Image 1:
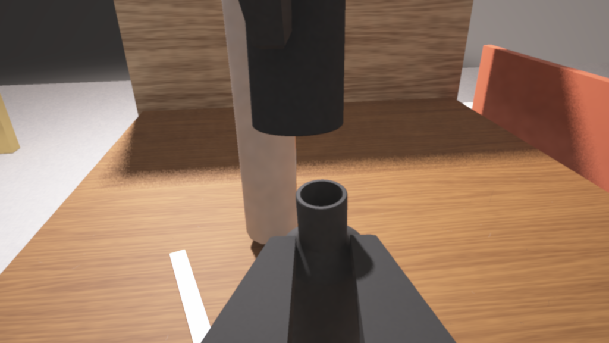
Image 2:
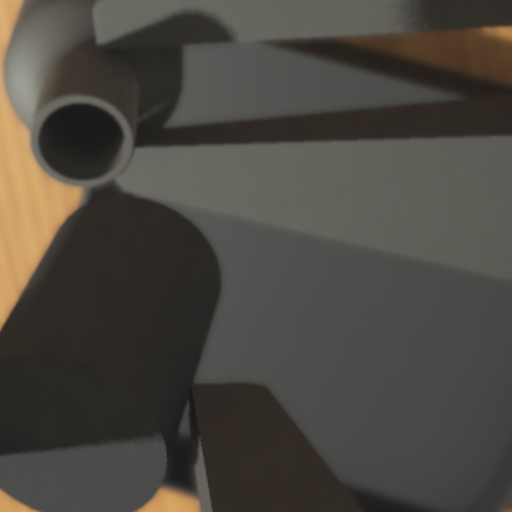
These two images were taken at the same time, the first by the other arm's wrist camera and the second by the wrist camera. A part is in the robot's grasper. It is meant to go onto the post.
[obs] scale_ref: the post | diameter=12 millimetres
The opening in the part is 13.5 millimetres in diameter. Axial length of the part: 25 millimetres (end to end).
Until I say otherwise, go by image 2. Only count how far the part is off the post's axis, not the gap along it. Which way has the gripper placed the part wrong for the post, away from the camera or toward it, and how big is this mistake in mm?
Away from the camera, 2.5 mm.
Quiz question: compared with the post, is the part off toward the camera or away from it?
Away from it
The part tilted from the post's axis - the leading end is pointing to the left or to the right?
Right
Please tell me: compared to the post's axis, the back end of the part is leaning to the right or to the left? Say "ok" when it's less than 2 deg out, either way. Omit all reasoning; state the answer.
Left
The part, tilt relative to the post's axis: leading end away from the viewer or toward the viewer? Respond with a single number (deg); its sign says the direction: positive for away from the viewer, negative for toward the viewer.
-1
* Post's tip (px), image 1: (321, 193)
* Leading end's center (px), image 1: (297, 124)
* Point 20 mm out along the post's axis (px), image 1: (318, 112)
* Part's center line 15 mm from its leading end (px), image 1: (295, 39)
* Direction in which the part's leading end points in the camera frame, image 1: [0.02, 0.93, 0.36]
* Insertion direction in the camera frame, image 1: [0.05, 0.84, 0.53]
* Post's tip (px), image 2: (81, 142)
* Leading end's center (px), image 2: (134, 270)
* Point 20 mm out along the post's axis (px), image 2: (65, 237)
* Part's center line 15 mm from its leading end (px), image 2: (93, 364)
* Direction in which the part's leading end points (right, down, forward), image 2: [0.30, -0.48, 0.82]
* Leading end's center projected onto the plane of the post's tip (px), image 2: (141, 169)
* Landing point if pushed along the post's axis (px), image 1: (303, 210)
